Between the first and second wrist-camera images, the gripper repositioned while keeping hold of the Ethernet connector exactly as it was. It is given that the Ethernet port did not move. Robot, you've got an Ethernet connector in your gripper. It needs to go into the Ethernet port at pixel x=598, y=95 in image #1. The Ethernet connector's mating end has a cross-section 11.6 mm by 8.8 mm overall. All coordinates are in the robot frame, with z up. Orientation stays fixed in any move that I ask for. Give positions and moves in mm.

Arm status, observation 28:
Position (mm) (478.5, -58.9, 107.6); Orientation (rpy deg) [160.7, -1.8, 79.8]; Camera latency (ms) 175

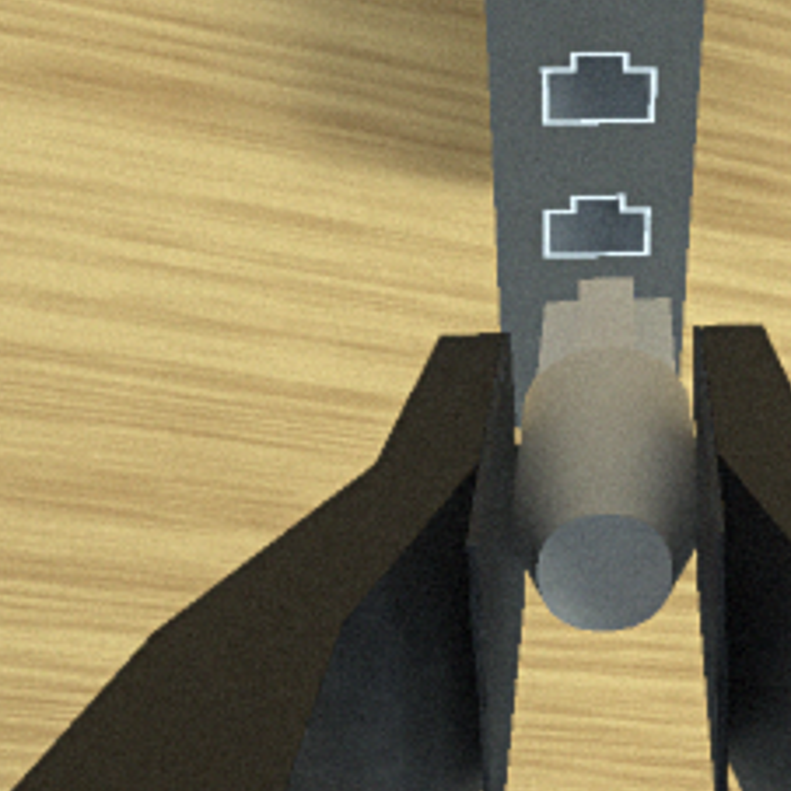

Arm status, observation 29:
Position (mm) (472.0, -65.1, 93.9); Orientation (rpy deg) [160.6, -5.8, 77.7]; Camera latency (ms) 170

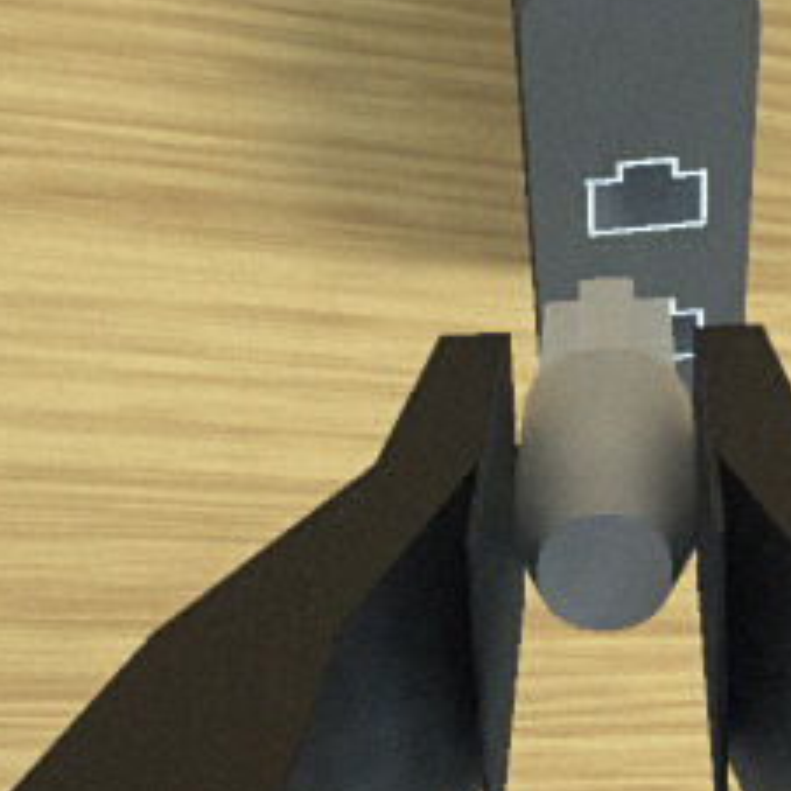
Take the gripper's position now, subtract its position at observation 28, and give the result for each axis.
(-6.5, -6.2, -13.7)
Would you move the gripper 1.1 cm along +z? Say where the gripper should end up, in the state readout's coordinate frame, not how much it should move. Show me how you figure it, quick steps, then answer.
Now at (472.0, -65.1, 93.9)
Move by (0.0, 0.0, 11.0)
x: 472.0 + 0.0 = 472.0
y: -65.1 + 0.0 = -65.1
z: 93.9 + 11.0 = 104.9
Answer: (472.0, -65.1, 104.9)
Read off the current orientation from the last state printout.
[160.6, -5.8, 77.7]
